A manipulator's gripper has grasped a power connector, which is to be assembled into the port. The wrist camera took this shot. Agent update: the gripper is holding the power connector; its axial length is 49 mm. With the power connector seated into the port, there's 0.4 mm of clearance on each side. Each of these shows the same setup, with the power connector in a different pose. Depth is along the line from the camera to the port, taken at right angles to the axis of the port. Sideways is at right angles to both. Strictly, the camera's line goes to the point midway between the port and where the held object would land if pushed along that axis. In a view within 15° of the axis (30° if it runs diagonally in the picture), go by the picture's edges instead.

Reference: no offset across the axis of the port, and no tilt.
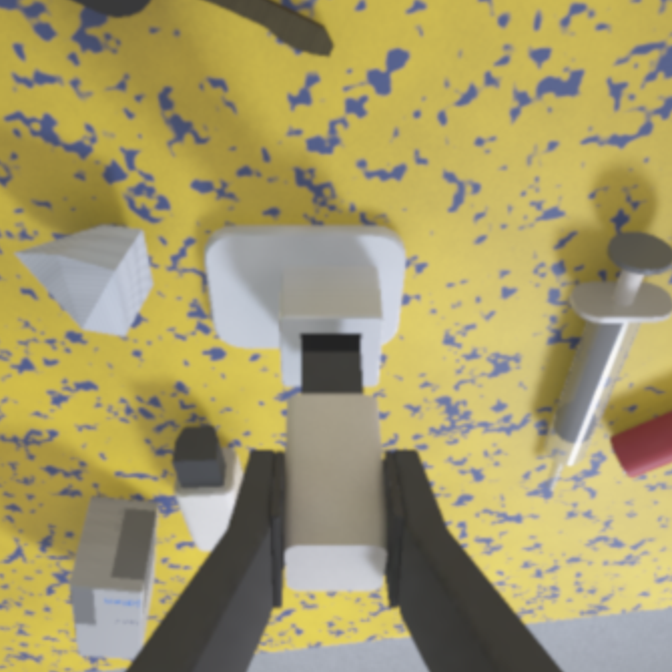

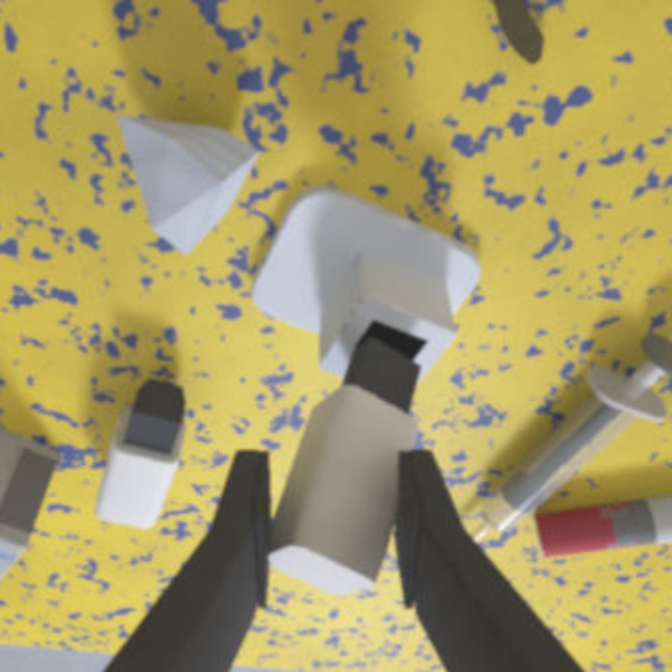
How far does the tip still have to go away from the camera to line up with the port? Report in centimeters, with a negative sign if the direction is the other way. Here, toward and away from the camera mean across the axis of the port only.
-0.1
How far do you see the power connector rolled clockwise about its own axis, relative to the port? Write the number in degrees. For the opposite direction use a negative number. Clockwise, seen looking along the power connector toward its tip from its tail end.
5
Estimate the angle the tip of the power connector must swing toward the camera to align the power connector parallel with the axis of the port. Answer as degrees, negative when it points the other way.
-11
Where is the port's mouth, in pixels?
(385,351)
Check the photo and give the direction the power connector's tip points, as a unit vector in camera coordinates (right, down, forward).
[0.29, -0.80, 0.53]

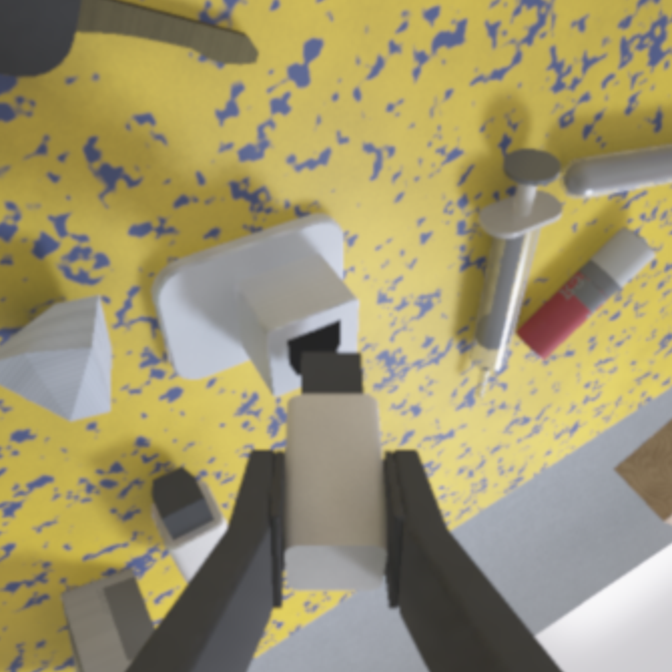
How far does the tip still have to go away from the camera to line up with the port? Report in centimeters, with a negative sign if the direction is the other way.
0.0
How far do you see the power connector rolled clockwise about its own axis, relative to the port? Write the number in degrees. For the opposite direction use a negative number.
2
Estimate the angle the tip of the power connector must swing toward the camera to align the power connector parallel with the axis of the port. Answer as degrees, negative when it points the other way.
14
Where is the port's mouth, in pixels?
(315,349)
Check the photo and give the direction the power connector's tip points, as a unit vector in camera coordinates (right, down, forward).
[0.00, -0.73, 0.68]

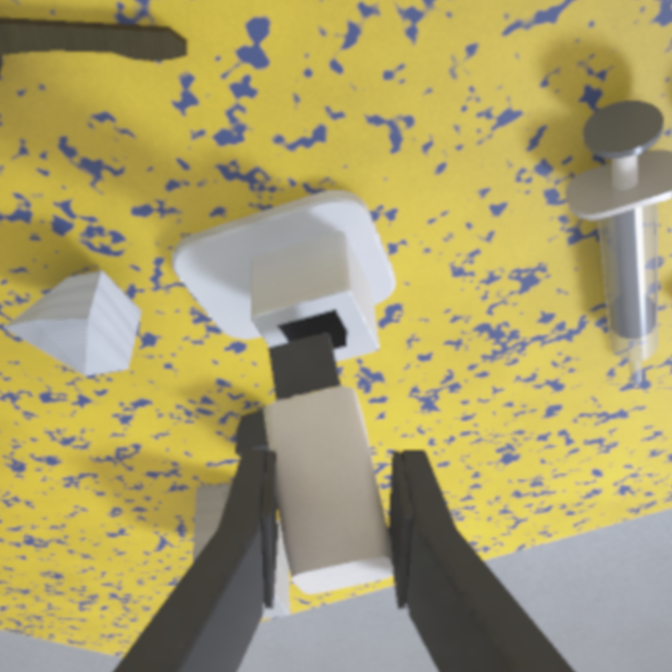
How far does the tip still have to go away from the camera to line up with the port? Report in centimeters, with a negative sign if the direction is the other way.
0.2
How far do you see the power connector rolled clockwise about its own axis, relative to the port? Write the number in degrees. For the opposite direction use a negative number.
9
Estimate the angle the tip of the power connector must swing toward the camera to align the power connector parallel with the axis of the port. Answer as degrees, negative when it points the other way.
-6
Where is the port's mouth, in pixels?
(316,335)
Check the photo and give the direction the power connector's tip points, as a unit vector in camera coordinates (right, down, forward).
[-0.16, -0.85, 0.50]
